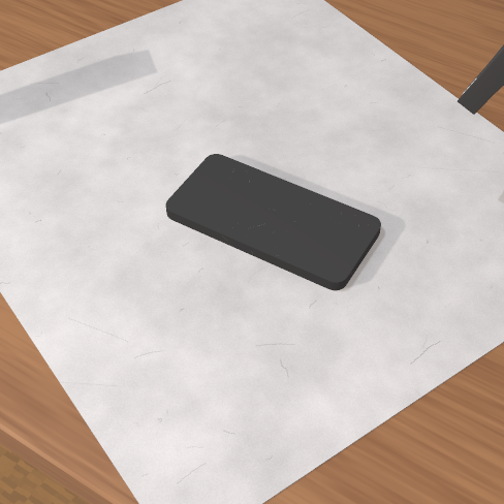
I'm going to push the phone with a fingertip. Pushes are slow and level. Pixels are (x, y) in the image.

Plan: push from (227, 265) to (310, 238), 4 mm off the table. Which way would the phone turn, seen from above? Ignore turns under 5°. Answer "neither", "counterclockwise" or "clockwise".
counterclockwise

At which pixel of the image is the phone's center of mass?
(272, 217)

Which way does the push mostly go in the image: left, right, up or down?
right
